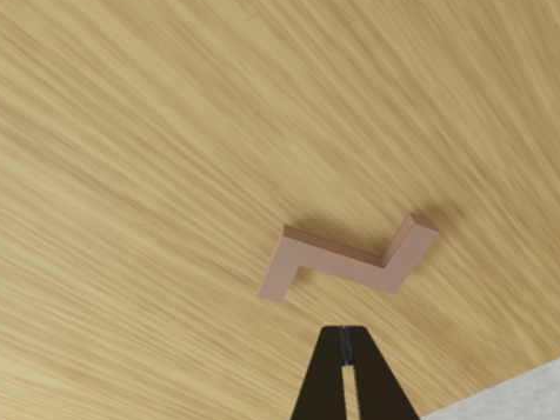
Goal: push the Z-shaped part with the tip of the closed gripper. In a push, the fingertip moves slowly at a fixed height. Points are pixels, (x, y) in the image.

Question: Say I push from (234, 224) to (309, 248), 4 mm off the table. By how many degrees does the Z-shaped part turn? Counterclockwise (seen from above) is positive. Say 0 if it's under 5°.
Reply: 0
